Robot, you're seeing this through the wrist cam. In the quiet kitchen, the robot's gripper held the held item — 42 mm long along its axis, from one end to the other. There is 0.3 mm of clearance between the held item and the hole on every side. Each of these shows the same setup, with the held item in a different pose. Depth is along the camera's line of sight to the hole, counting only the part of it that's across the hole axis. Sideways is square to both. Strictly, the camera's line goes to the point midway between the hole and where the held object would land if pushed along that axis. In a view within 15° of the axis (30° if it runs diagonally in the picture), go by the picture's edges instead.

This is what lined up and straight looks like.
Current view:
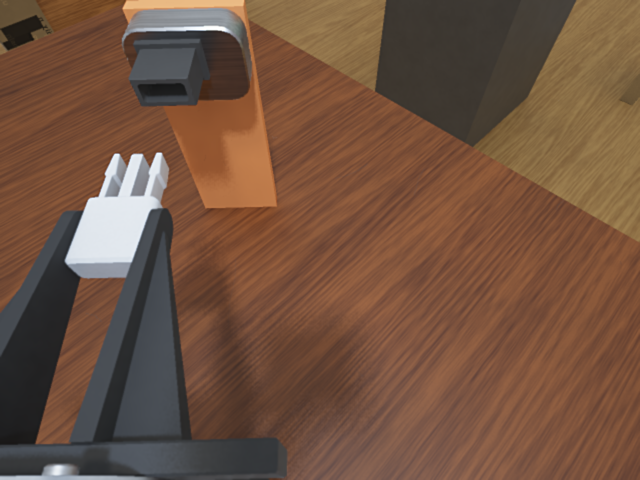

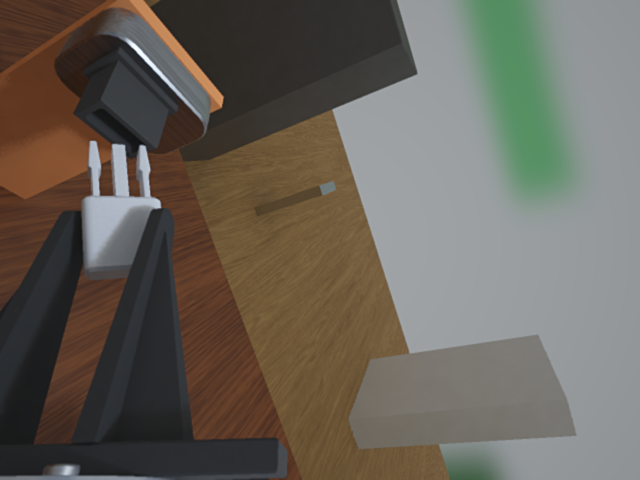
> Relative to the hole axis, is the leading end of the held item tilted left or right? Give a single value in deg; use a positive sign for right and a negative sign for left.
-19
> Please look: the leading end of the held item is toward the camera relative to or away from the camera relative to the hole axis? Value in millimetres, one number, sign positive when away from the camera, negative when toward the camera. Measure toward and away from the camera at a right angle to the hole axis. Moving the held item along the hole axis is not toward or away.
1.4
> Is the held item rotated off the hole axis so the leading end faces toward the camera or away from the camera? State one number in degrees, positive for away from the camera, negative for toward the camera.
-6
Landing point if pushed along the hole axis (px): (122, 137)

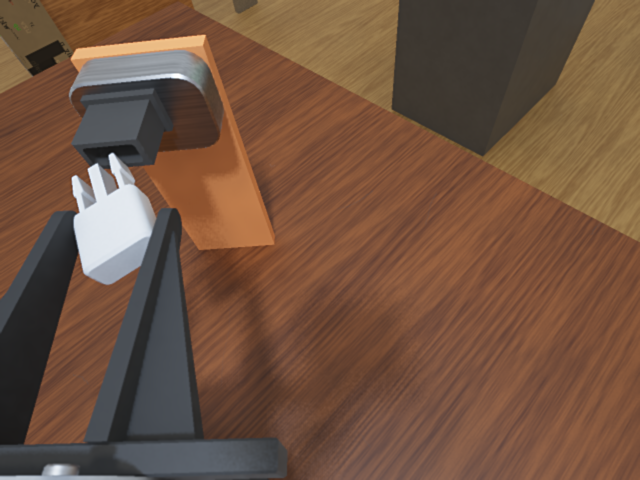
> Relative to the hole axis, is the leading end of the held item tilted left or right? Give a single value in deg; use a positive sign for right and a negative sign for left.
-19
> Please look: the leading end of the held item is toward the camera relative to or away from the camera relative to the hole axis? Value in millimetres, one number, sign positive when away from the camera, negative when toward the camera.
4.6
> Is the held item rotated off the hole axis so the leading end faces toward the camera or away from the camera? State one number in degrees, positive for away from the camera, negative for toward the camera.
21
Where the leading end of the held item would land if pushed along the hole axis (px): (105, 161)

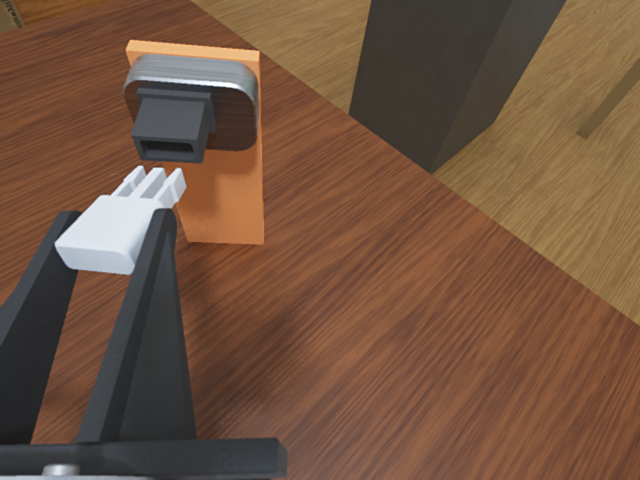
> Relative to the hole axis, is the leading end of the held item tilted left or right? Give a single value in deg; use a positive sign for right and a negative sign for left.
15
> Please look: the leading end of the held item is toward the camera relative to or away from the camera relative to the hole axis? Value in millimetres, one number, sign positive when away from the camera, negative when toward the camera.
1.7
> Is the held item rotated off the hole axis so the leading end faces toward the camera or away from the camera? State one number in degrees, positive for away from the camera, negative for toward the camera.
9
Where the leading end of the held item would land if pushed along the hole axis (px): (168, 153)

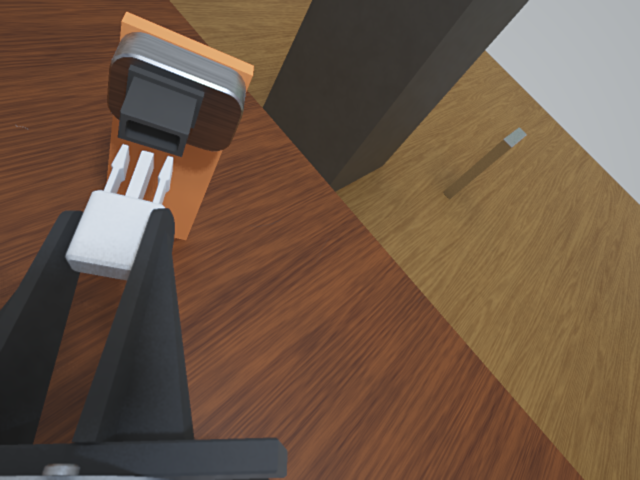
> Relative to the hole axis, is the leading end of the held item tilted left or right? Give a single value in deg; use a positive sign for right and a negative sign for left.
2
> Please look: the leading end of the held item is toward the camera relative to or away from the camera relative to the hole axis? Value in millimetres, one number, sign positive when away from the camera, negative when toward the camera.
-2.0
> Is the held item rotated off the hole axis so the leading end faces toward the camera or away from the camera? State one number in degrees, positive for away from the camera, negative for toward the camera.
-7
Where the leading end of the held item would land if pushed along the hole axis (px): (156, 133)

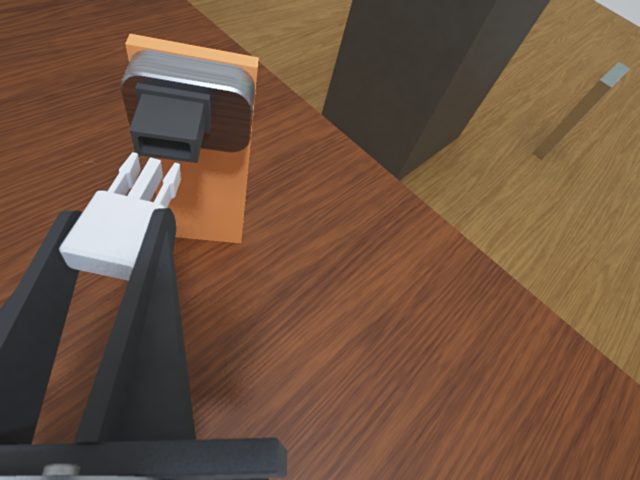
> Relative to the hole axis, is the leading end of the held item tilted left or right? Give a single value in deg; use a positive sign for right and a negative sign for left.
10
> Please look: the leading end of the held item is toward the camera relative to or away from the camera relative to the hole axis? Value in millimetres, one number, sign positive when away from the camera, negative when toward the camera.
-3.0
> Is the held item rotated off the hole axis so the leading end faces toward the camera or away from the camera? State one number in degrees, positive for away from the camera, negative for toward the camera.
0
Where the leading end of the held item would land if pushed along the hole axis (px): (164, 141)

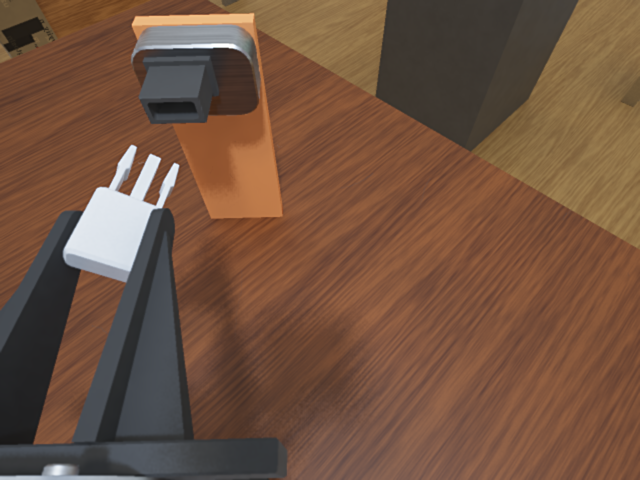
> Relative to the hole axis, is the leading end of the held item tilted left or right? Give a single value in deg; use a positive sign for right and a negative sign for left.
6
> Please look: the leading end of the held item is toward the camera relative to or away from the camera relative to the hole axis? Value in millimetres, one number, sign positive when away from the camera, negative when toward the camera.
-2.8
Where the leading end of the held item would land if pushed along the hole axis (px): (170, 103)

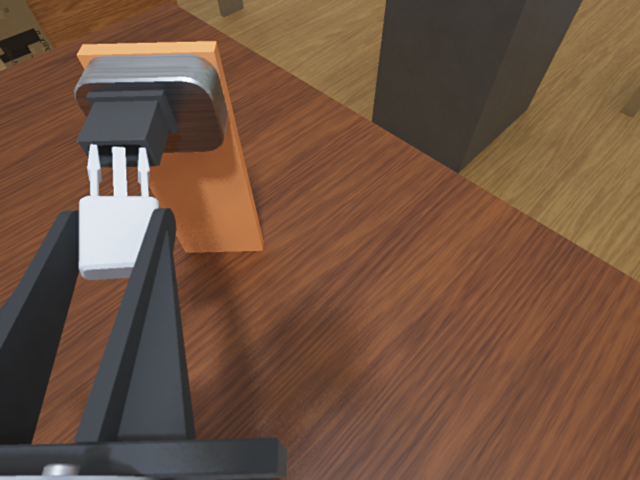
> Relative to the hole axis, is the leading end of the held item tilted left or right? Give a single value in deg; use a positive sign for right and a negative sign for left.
-16
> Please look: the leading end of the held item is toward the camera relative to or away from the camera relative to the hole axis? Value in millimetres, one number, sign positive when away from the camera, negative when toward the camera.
-3.3
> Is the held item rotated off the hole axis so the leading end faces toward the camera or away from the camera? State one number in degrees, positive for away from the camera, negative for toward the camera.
-3
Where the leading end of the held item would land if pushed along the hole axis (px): (121, 148)
